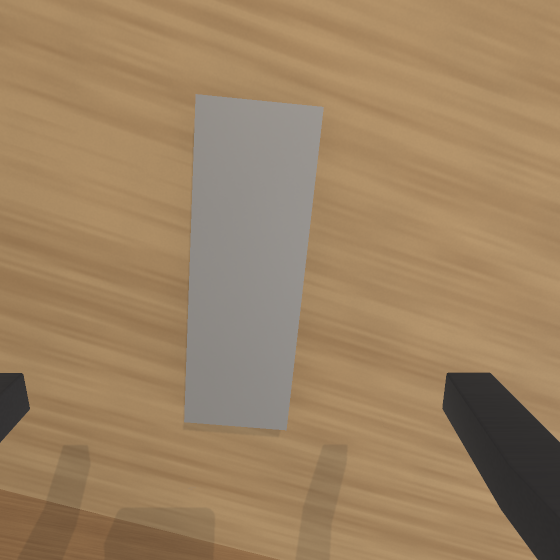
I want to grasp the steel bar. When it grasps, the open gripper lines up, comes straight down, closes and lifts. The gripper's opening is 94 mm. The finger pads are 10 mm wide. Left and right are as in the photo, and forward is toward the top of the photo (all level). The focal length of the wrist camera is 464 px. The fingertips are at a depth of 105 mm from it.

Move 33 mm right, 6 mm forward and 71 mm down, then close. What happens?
A finger hits the steel bar on the way in.

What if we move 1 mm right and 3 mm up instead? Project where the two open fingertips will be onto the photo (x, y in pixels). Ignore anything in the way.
(24, 400) and (455, 399)
